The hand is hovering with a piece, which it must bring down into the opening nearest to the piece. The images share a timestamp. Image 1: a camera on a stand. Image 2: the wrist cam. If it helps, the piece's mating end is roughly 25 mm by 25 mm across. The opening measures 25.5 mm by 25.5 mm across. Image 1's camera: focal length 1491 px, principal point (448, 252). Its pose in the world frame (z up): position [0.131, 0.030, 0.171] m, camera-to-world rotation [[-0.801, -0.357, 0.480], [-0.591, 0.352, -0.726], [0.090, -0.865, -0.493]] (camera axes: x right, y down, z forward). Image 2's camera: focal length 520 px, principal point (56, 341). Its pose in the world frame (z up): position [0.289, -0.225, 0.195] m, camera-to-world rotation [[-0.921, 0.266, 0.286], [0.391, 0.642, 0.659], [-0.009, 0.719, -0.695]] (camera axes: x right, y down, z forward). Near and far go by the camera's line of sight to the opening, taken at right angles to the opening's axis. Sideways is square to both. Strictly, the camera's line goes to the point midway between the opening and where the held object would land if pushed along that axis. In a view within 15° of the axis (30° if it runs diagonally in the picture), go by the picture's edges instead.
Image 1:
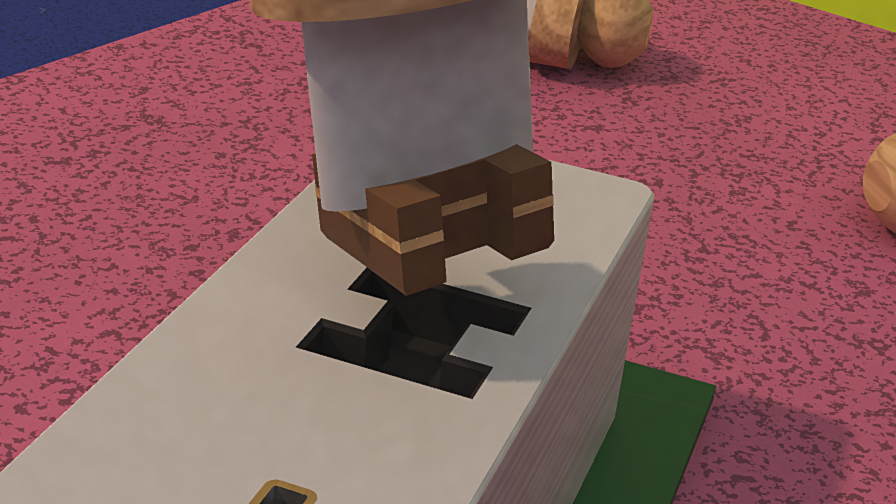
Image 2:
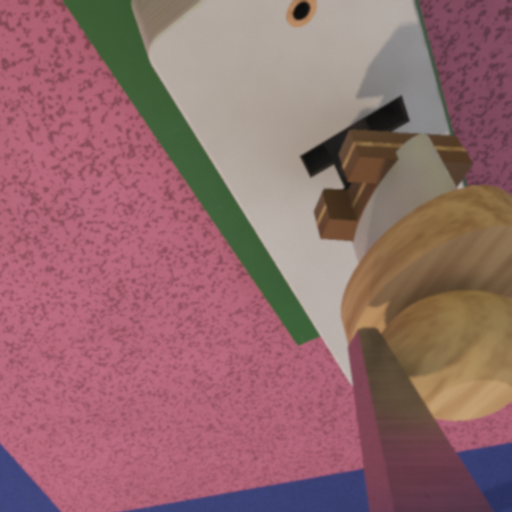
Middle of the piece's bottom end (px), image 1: (435, 242)
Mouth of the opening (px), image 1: (417, 326)
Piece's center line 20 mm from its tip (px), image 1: (426, 114)
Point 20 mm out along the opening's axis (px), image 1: (429, 208)
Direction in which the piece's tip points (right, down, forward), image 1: [0.06, 0.90, 0.43]
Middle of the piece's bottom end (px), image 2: (377, 173)
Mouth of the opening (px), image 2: (363, 163)
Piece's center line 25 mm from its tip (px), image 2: (402, 234)
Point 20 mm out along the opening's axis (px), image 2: (393, 199)
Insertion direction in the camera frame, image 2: [0.01, -0.72, 0.70]
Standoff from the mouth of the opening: 12.4 mm
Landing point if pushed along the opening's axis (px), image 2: (359, 152)
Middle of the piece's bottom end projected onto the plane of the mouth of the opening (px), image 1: (428, 314)
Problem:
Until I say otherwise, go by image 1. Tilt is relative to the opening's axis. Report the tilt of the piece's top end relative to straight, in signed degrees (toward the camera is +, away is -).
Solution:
-4°
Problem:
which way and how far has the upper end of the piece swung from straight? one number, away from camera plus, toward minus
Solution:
+4°
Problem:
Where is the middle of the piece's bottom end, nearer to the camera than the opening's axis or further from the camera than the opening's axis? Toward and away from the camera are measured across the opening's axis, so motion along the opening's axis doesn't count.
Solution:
Further
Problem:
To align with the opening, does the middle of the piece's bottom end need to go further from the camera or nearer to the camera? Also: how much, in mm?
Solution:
3.7 mm nearer
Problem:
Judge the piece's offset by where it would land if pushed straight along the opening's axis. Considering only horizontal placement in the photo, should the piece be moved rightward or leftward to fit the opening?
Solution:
It should be moved leftward.
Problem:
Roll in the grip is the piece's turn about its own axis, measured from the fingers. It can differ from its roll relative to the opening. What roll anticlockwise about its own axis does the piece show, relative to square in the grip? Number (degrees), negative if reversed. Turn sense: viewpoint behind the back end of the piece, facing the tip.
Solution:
0
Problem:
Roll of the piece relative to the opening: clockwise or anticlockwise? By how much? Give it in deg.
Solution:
38° clockwise
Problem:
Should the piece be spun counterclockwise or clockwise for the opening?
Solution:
Counterclockwise
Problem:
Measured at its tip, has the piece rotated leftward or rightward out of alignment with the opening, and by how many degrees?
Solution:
Rightward, 9°
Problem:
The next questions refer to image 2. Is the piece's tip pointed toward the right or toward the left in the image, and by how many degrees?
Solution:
Toward the right, 9°
